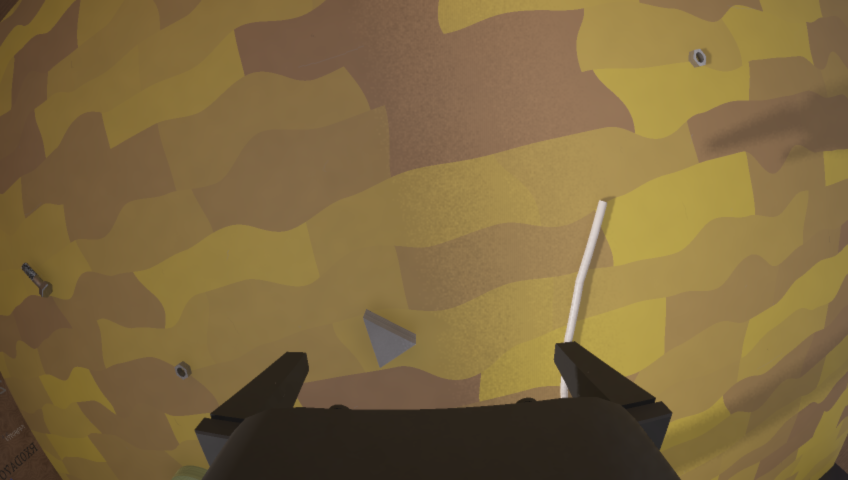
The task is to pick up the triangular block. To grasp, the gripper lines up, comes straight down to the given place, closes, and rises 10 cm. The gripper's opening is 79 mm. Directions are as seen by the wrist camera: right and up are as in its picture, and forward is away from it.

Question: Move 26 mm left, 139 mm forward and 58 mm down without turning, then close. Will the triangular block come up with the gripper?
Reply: No.
